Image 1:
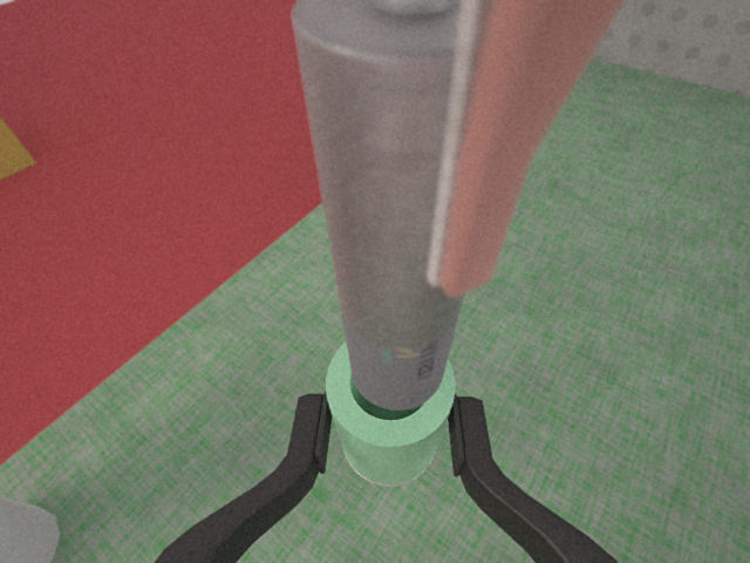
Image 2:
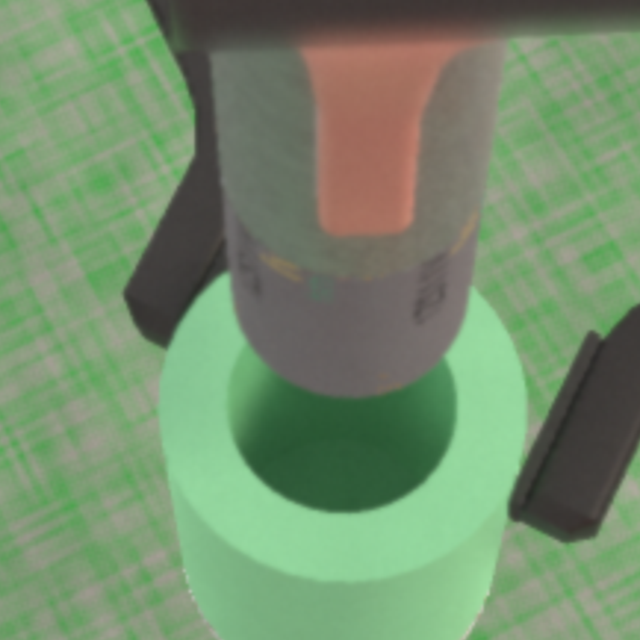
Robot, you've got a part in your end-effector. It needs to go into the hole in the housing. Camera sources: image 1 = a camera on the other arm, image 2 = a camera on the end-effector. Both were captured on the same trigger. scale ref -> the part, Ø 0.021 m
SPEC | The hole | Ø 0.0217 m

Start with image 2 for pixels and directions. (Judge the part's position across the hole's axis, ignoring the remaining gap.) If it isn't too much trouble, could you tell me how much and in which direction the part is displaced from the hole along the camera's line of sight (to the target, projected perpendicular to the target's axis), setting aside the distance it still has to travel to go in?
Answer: 4.6 mm away from the camera
